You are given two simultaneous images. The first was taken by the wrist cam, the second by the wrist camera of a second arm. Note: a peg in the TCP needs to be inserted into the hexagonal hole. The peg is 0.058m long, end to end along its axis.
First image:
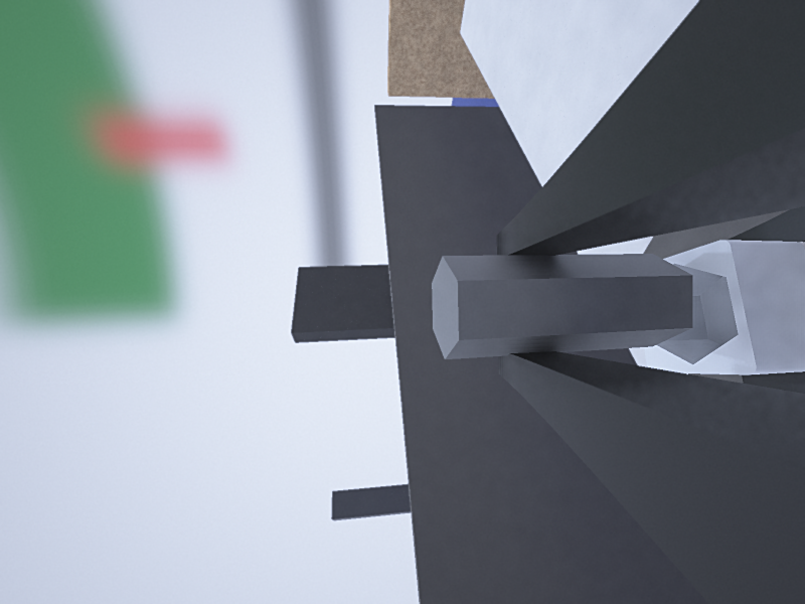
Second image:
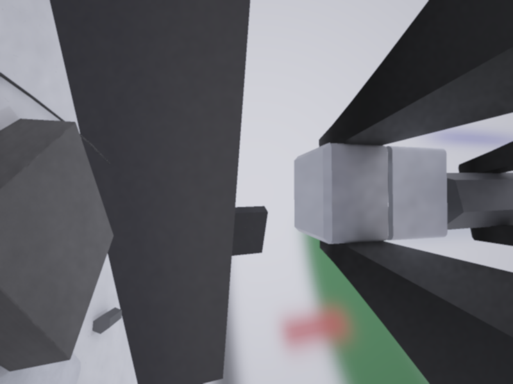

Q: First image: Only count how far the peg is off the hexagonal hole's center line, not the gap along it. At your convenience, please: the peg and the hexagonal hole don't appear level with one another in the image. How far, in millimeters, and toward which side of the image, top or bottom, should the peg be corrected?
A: Toward the bottom, 3.5 mm
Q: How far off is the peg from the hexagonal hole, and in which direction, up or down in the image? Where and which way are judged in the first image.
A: 3.5 mm up
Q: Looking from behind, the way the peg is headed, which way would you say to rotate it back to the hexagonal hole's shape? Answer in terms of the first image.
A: Counterclockwise.
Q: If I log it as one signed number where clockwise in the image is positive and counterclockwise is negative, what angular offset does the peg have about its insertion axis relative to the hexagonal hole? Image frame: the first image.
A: 12°
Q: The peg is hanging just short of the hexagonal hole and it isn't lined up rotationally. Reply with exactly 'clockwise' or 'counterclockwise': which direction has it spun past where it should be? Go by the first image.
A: clockwise
